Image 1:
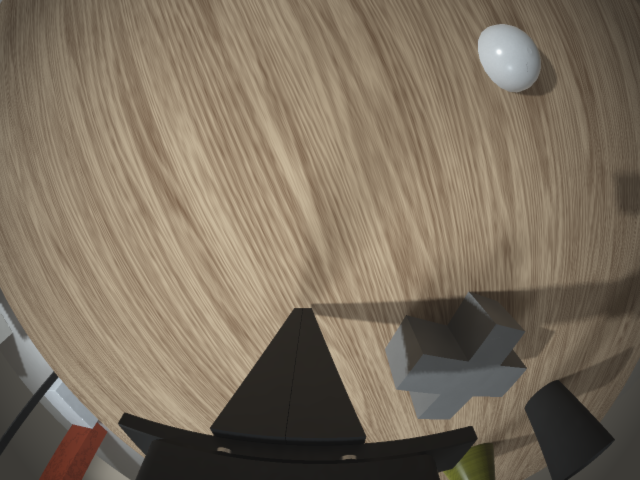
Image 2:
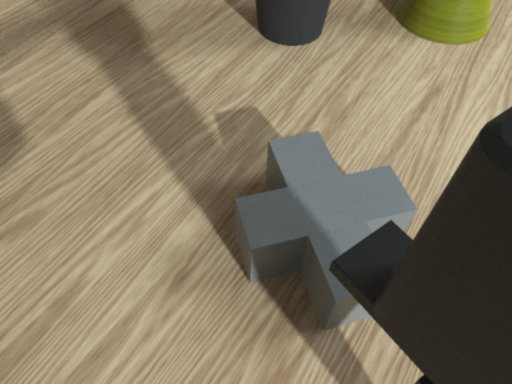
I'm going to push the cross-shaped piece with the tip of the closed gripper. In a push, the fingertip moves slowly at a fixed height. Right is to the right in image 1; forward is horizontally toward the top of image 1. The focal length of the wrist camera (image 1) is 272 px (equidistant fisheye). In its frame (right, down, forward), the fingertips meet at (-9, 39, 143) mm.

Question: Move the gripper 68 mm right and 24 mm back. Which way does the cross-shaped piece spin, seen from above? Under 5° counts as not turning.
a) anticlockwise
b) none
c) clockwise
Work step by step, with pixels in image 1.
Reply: The push goes from (303, 312) to (416, 341).
In image 1, it goes mostly right.
The center of mass is at (460, 361). Projected to the push's height, it's at (453, 349).
The push's line passes through the center of mass.
Pushing right, through the center of mass, slides it with almost no turn.
Answer: b
